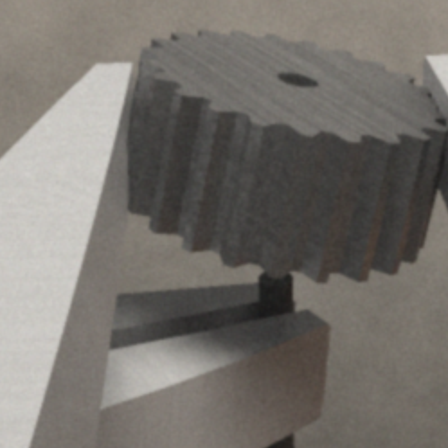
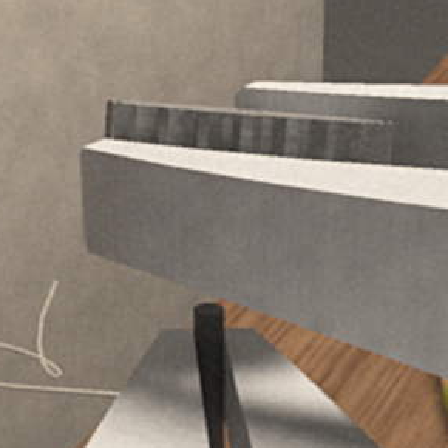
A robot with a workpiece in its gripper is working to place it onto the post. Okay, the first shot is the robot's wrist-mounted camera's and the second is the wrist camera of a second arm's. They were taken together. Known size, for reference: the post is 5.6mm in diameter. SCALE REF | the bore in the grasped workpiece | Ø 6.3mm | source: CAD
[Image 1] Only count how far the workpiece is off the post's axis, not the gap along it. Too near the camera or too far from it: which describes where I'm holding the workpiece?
Too near the camera.
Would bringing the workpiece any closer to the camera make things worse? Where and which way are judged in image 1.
Yes
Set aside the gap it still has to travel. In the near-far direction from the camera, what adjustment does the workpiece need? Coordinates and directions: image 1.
Move it farther from the camera.
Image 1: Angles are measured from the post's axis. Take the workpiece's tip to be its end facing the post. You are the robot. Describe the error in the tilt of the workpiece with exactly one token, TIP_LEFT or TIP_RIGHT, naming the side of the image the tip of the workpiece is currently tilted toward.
TIP_LEFT
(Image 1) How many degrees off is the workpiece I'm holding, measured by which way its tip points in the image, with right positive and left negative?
-12.0°
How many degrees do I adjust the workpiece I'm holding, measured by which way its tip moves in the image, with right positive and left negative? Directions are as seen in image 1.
12.0°
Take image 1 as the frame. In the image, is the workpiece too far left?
Yes
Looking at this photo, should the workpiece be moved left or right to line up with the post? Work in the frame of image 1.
It should be moved right.
